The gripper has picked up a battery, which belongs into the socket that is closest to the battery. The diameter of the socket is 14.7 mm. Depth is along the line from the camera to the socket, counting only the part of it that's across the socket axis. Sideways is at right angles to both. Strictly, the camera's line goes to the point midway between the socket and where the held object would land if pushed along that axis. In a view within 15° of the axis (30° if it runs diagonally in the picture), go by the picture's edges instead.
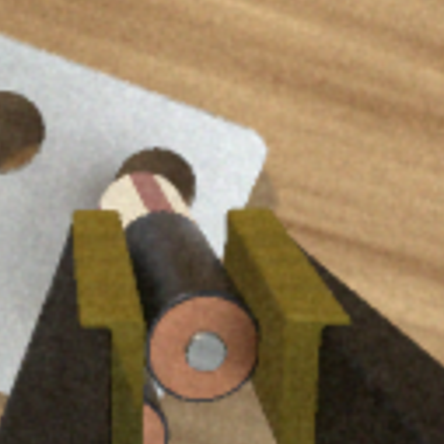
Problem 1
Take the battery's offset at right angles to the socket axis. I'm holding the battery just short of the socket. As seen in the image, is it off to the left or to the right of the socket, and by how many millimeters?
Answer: To the left, 4 mm
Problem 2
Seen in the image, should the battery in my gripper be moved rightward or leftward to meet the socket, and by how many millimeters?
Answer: Rightward, 4 mm
